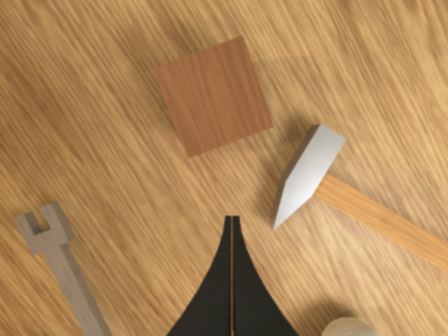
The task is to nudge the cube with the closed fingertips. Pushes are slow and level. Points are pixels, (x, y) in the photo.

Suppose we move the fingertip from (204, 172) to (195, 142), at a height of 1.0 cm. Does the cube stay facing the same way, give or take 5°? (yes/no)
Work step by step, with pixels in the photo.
In the photo, it goes mostly up.
The center of mass is at (217, 104).
The push's line passes left of the center of mass.
Pushing up, left of the center of mass, turns it clockwise.
Answer: no
